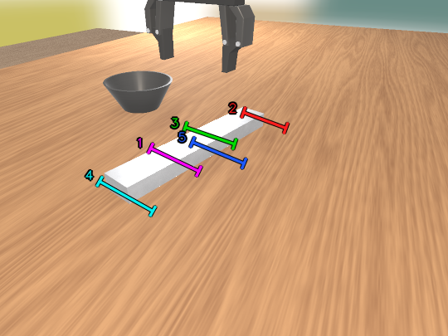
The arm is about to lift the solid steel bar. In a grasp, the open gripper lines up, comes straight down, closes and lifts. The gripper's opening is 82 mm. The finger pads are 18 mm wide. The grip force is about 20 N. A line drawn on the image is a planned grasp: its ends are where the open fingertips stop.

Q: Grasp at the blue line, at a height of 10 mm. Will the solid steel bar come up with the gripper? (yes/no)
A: no
